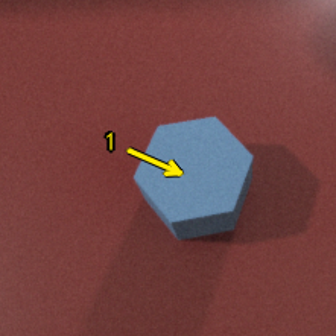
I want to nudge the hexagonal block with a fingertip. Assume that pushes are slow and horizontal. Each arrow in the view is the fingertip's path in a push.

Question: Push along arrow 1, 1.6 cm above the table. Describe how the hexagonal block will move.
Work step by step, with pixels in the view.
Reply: The push goes from (129, 150) to (179, 172).
In the view, it goes mostly right.
The center of mass is at (196, 178).
The push's line passes through the center of mass.
Pushing right, through the center of mass, slides it with almost no turn.
Answer: It slides along with almost no turn.
